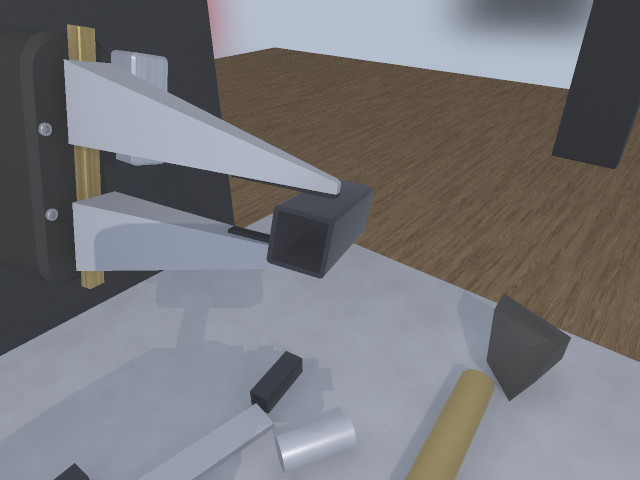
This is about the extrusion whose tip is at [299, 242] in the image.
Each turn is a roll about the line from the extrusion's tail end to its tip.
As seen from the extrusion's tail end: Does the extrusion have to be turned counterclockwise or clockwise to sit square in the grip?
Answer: Clockwise

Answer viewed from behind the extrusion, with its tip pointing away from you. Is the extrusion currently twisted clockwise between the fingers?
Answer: No
